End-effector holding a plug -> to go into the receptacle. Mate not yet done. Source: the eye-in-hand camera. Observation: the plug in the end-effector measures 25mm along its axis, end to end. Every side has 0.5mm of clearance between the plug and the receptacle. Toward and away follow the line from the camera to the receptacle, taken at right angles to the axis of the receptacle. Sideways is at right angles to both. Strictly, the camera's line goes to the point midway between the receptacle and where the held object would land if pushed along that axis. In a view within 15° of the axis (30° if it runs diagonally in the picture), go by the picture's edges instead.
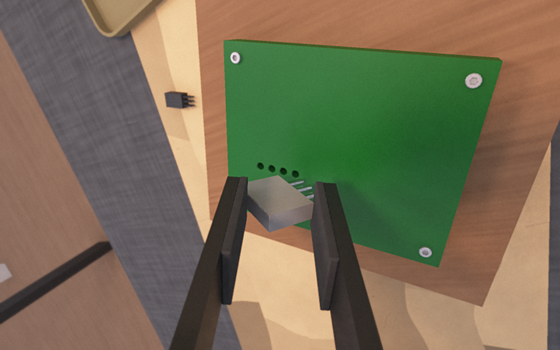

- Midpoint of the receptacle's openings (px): (277, 170)
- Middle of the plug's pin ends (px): (314, 190)
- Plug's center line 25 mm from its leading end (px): (252, 206)
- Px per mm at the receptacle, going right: 2.5
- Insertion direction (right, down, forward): [0.43, -0.38, 0.82]
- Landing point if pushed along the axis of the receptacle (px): (320, 182)

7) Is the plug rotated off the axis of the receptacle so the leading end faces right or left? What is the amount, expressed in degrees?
Right, 26°

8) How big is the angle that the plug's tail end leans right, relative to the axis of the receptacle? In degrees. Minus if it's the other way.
-26
